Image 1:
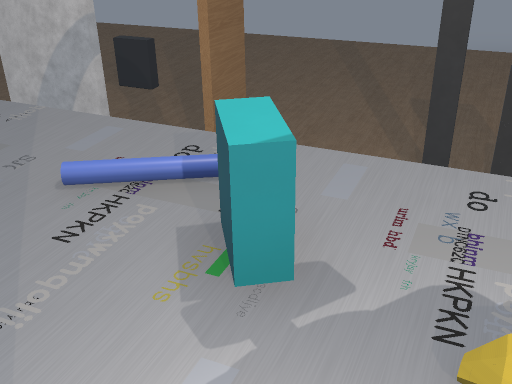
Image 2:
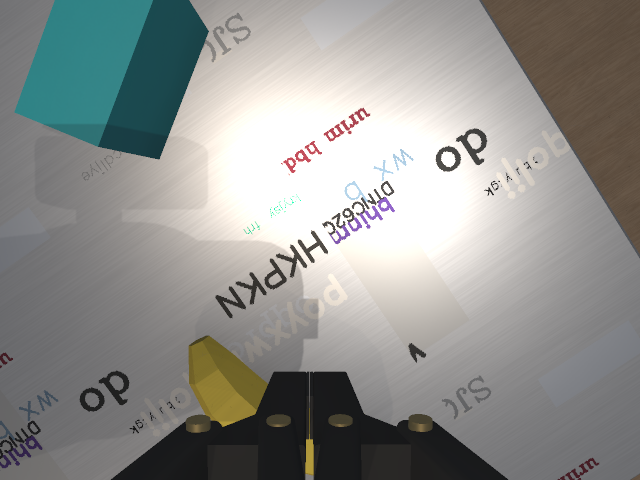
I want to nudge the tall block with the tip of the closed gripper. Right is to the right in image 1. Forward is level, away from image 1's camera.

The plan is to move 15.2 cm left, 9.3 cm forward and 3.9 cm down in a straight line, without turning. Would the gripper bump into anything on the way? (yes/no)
no
